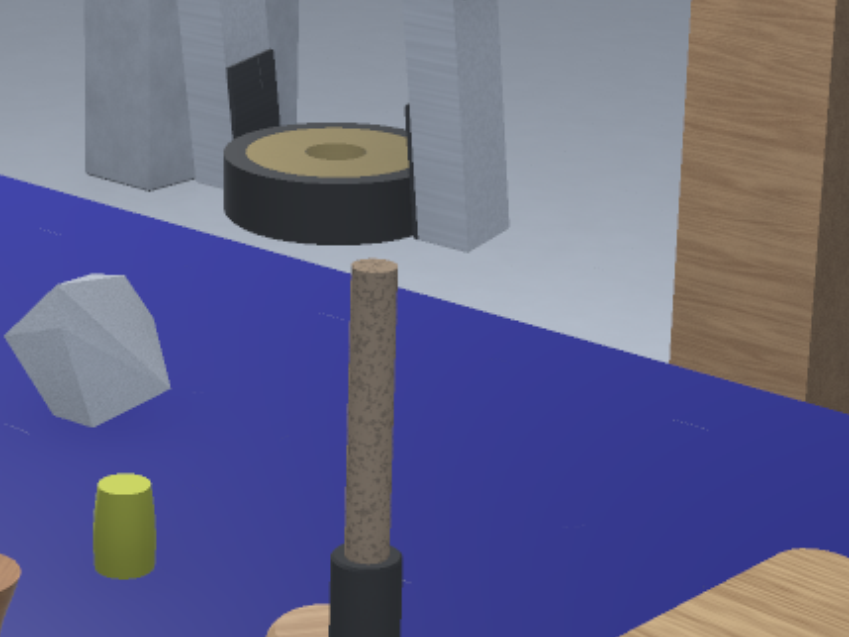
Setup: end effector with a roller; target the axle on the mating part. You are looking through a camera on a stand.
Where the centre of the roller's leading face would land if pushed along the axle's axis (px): [334, 265]
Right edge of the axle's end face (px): [397, 266]

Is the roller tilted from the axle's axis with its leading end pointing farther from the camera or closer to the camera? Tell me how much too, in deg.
1° farther
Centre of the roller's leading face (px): [335, 211]

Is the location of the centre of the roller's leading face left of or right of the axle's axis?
Left
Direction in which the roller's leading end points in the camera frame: [0.00, 0.97, 0.26]
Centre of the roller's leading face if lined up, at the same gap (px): [376, 211]
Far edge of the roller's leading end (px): [337, 179]

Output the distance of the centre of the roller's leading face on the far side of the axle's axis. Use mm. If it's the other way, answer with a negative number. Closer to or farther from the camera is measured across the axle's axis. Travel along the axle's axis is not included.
-0.9
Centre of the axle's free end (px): [374, 265]
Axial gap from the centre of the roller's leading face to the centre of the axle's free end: 11.6 mm
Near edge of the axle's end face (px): [374, 272]
